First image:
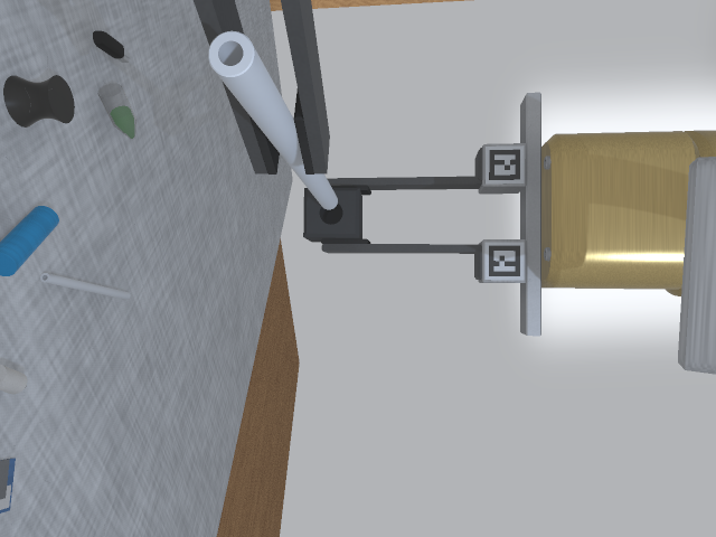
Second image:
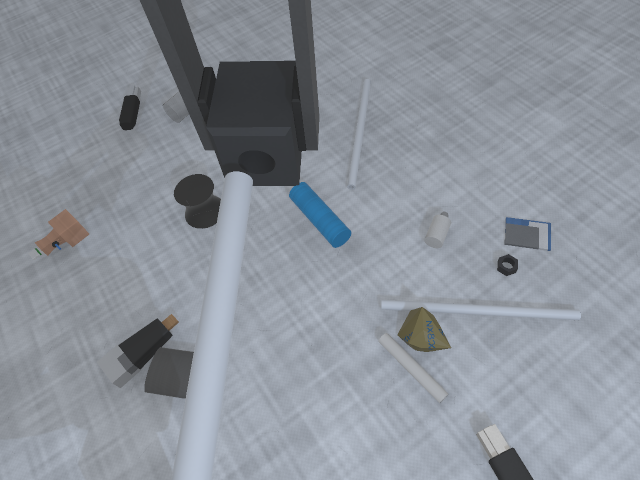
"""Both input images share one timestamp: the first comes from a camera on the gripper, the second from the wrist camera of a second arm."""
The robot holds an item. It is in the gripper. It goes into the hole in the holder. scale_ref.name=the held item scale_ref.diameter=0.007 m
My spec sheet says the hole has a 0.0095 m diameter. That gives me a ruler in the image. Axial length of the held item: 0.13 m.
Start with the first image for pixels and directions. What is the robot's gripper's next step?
Move the item 3.9 mm toward the bottom of the picture. Then slide it straight in.
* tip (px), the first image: [329, 200]
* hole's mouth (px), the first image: [331, 212]
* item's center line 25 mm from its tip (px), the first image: [320, 188]
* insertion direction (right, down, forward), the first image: [0.07, 0.04, 1.00]
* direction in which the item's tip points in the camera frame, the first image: [0.06, 0.04, 1.00]
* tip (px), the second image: [238, 180]
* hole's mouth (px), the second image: [256, 162]
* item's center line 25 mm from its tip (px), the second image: [224, 270]
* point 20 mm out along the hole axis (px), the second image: [247, 230]
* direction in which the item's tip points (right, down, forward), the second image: [0.04, -0.86, 0.50]
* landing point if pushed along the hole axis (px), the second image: [241, 163]
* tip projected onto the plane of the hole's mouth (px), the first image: [330, 203]
